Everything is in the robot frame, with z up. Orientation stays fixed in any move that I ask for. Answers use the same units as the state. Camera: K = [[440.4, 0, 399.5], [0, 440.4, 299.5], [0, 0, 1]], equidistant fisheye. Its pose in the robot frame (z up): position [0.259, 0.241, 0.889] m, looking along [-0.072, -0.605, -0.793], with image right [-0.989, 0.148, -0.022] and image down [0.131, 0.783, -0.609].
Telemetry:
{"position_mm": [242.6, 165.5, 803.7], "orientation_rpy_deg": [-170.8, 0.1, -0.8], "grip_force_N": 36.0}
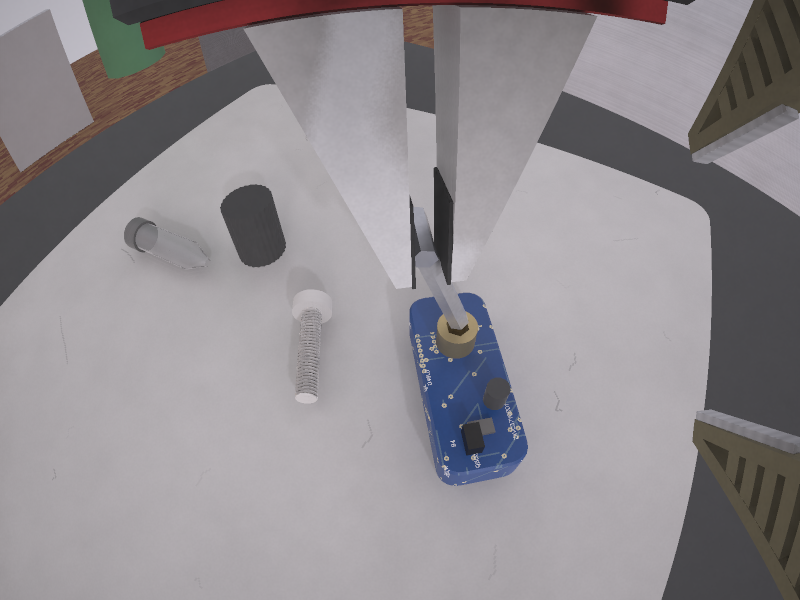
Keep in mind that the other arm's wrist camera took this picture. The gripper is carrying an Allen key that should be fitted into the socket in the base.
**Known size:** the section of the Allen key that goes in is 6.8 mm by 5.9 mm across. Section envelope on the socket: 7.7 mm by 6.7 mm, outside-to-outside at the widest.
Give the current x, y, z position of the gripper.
[242.6, 165.5, 803.7]
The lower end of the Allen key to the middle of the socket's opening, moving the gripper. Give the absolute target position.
[243.2, 166.5, 802.7]
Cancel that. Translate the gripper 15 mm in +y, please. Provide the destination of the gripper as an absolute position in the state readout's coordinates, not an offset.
[242.6, 180.5, 803.7]
